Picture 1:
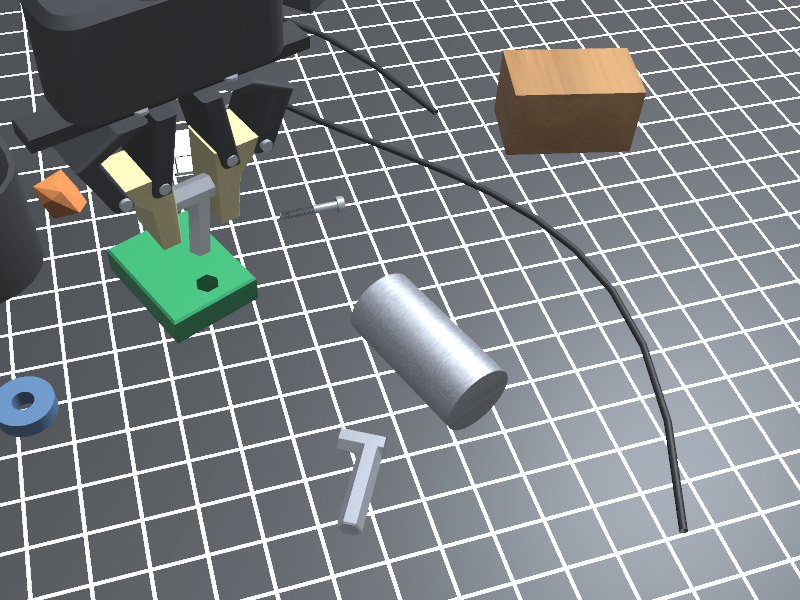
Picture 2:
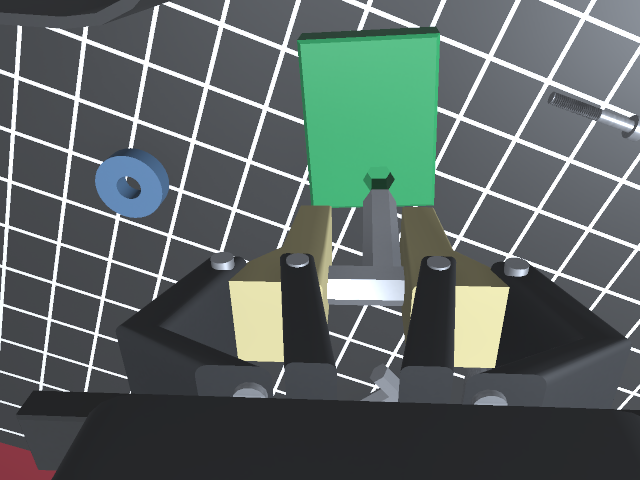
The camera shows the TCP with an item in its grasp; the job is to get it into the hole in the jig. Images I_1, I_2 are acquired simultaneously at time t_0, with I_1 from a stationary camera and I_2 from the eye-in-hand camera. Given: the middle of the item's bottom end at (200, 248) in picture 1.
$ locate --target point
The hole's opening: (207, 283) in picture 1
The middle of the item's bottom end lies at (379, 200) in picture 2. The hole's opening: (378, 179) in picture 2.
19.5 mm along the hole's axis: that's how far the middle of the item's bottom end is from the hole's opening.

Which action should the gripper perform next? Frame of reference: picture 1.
Swing the item's tail end 4° to the left and 7° further from the camera, pivoting on its tip. Turn it 3° anticlockwise, as seen from its tail end. Move the item 0.8 mm to the right and 1.8 mm nearer to the camera. Then guide it straight in.
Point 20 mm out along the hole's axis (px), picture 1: (202, 250)
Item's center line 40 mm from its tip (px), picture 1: (198, 182)
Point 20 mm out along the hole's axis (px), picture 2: (379, 207)
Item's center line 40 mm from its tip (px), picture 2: (383, 296)
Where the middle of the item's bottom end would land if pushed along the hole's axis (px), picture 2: (379, 173)
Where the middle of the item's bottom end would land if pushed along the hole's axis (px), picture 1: (204, 280)
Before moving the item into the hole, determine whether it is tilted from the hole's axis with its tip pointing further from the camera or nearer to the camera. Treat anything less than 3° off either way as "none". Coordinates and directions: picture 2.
Nearer
